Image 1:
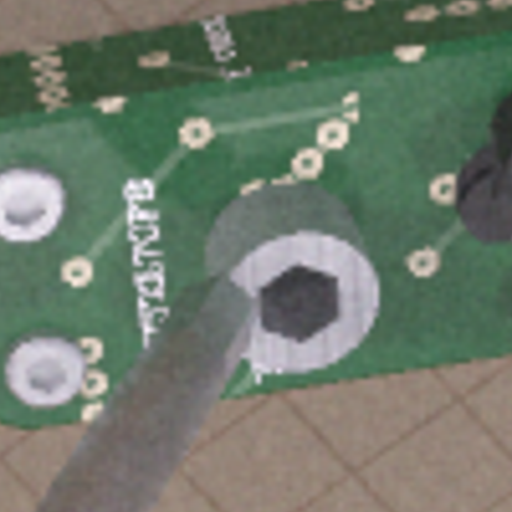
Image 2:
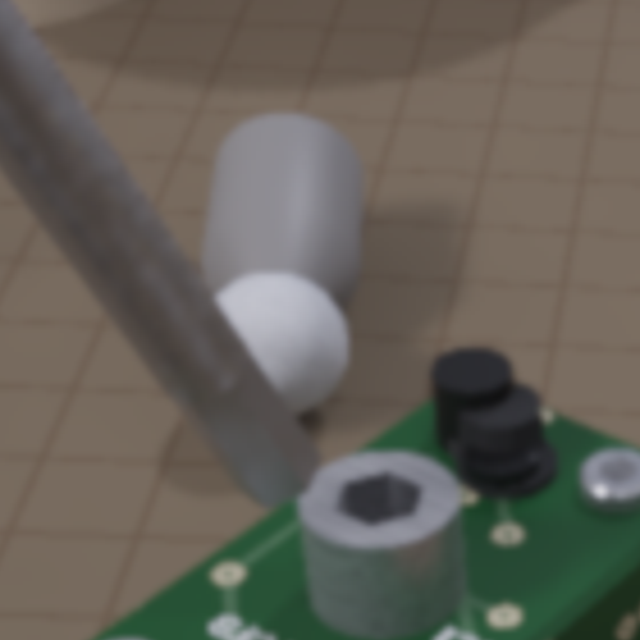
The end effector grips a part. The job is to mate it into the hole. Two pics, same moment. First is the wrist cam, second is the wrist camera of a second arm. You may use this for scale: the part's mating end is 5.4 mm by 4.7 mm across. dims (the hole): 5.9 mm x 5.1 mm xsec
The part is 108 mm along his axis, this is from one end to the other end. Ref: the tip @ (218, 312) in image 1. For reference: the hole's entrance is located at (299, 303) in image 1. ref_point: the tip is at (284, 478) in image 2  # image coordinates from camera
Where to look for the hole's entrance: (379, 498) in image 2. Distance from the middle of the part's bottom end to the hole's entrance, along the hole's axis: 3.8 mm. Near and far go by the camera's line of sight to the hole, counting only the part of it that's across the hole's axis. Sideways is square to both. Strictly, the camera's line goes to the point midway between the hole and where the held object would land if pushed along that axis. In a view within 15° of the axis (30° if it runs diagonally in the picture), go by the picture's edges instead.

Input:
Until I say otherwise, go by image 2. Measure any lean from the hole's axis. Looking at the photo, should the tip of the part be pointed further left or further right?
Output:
It should be pointed further left.

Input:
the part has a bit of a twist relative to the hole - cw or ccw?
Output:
cw

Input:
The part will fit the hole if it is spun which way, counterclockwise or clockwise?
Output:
counterclockwise

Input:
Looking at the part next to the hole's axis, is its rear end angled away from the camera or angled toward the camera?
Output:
Toward

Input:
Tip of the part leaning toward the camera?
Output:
No

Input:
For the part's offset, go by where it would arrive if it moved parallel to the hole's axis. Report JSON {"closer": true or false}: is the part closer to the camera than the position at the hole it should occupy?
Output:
{"closer": true}

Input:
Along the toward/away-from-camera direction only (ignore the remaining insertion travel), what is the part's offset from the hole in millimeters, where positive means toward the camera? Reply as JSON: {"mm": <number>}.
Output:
{"mm": 2.0}

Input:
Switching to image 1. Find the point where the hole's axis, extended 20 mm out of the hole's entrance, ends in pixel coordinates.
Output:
(353, 466)

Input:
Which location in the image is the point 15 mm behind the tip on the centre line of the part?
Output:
(161, 403)

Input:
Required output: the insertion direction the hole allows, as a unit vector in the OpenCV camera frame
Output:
[0.04, -0.56, 0.83]

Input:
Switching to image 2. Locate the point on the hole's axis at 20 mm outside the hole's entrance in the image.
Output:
(351, 224)

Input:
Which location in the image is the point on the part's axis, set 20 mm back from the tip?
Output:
(118, 244)

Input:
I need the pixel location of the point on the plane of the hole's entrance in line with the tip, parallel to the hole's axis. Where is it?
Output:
(291, 527)

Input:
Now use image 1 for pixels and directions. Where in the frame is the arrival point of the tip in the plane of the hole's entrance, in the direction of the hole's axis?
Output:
(211, 284)

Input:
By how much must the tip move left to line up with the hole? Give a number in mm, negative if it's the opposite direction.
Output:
-4.8

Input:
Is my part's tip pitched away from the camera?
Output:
Yes.
